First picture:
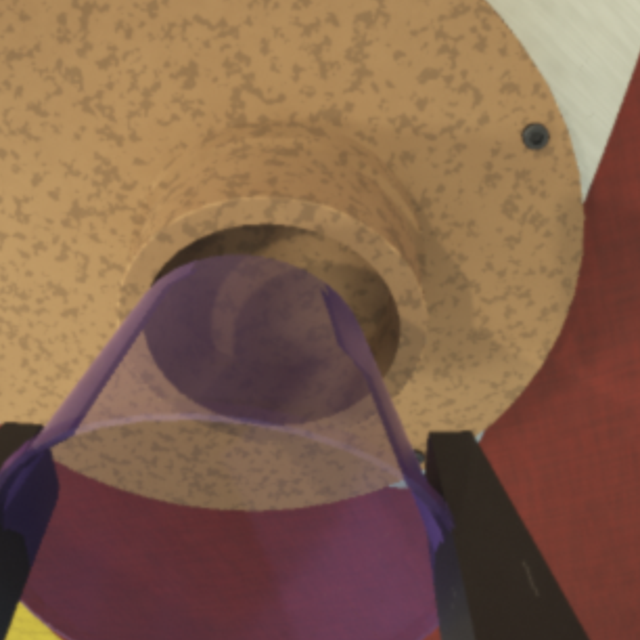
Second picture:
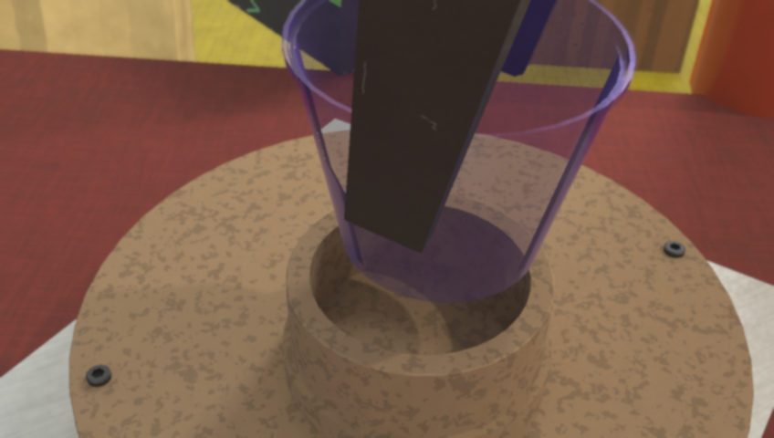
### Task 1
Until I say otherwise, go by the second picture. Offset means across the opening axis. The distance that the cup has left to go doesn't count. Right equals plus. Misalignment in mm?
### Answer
4.2 mm

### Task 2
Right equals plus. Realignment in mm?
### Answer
-4.2 mm

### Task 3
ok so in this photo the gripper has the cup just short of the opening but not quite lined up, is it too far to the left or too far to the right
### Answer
too far to the right

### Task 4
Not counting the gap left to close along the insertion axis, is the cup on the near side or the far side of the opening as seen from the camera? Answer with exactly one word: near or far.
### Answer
far

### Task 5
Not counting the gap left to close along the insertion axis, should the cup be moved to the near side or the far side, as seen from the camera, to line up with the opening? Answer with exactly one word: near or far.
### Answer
near

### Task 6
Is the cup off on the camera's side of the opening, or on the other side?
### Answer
the other side
